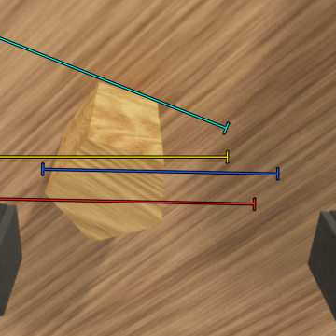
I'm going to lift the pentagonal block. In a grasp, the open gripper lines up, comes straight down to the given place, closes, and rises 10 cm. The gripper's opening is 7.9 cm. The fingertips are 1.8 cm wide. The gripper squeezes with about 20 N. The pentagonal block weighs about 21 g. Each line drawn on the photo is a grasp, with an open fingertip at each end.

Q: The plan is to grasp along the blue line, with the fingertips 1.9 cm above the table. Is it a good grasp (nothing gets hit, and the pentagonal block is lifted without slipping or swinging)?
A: Yes
